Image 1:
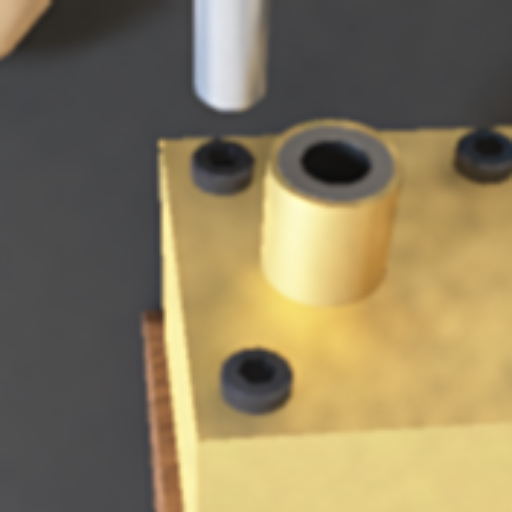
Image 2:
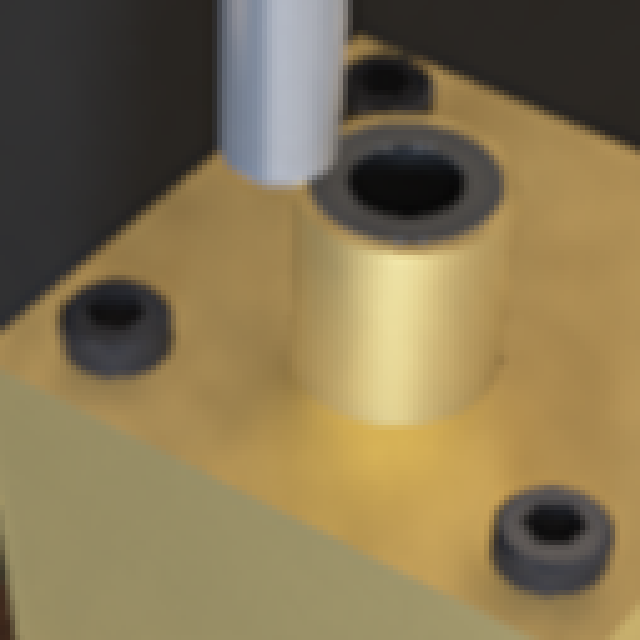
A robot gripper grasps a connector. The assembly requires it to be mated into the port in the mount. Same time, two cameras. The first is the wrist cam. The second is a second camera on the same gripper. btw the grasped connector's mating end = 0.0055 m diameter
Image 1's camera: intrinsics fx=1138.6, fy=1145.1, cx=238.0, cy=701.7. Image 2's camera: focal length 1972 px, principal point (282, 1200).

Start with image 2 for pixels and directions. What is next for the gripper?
Move the connector 6.1 mm right and 6.5 mm farther from the camera. Then guide it straight in.
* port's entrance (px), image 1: (336, 163)
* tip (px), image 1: (230, 95)
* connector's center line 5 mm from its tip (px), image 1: (231, 33)
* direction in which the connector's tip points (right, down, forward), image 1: [-0.03, 0.46, 0.89]
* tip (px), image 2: (278, 161)
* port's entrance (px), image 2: (406, 182)
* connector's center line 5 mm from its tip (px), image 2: (281, 54)
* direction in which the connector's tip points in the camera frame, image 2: [-0.03, 0.46, 0.89]
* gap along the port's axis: 5.2 mm
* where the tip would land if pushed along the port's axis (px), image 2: (277, 262)
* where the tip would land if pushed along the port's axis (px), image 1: (228, 155)
